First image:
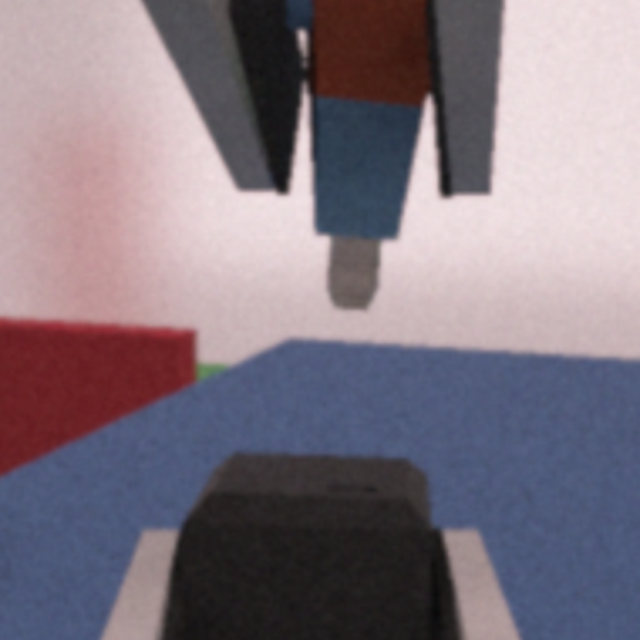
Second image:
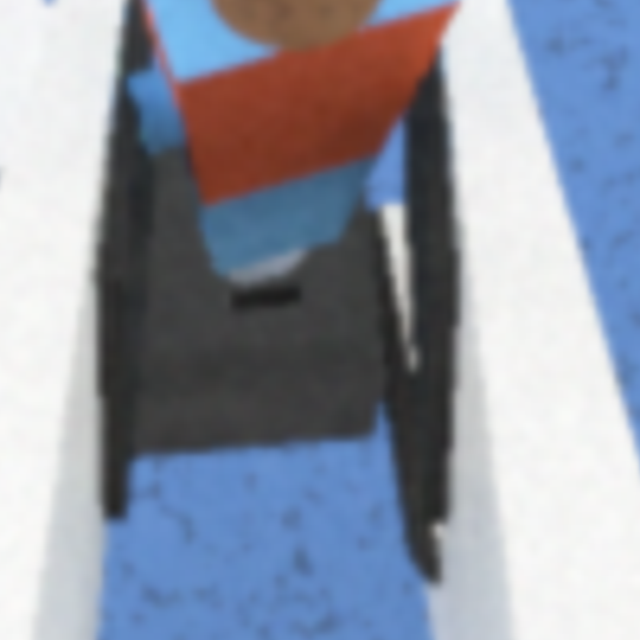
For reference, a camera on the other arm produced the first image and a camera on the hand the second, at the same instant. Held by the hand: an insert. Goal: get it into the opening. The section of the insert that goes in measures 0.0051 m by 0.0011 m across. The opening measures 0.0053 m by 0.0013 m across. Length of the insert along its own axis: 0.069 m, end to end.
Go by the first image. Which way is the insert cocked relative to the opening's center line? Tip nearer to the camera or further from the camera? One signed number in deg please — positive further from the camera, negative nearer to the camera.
-6
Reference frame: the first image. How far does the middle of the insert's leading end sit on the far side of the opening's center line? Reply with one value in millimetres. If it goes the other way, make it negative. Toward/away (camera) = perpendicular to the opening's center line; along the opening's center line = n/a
-3.3
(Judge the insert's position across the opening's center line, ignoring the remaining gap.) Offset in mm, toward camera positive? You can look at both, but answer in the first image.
3.3 mm
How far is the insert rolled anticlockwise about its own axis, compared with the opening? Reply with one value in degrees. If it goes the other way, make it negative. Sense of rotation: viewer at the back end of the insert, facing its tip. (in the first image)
14
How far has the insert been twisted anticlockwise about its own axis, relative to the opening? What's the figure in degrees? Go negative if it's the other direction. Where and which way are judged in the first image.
14
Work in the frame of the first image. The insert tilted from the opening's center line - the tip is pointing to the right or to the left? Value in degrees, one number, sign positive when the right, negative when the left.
-3
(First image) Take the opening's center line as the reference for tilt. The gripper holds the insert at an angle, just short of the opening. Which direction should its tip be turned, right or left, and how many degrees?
Right, 3 degrees
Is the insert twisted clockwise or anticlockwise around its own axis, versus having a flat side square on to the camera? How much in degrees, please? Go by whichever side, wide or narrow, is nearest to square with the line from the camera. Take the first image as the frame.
Can't tell exactly from this view: probably between 6° clockwise and 24° anticlockwise. A closer look or another angle would help.
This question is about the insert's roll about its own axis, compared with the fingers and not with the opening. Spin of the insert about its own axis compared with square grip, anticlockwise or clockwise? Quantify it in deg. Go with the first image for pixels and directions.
Anticlockwise, 20°
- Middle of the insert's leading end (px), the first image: (350, 309)
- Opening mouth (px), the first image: (352, 488)
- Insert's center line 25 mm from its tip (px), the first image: (370, 46)
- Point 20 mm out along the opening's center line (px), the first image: (357, 289)
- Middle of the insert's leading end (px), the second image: (263, 273)
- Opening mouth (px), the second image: (265, 297)
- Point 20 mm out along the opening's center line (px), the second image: (267, 213)
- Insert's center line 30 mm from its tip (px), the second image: (288, 53)
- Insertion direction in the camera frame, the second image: [-0.01, 0.48, 0.88]
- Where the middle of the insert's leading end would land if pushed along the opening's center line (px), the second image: (262, 345)
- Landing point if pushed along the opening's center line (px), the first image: (345, 496)
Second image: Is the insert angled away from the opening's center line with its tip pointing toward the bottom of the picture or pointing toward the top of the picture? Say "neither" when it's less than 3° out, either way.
Down
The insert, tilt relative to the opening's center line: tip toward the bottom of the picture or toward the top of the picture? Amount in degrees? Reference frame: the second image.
Down, 6°
